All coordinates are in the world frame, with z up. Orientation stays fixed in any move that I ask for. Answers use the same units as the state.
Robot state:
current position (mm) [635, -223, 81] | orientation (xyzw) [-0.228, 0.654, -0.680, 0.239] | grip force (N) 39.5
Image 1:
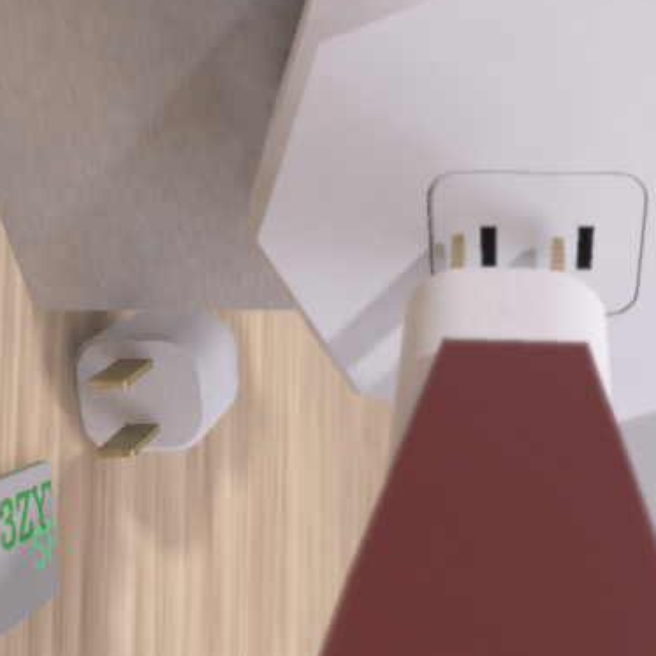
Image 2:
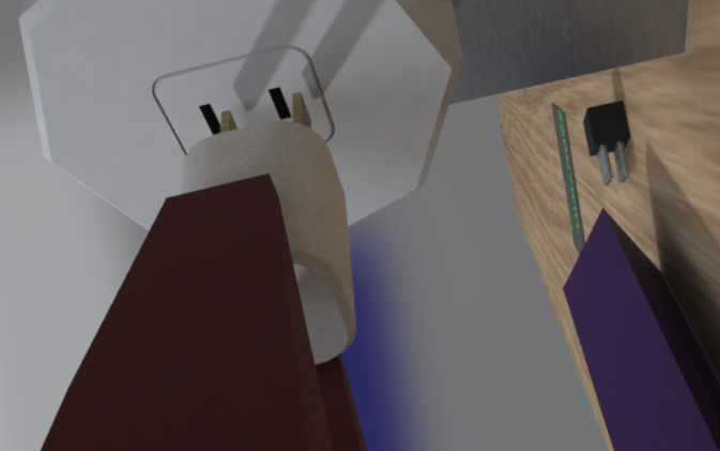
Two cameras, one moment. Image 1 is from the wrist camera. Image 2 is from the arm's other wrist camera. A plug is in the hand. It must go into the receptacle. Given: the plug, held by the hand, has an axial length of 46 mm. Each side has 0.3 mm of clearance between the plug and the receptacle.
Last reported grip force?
39.5 N
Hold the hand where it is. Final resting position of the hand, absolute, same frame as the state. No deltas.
[635, -223, 81]
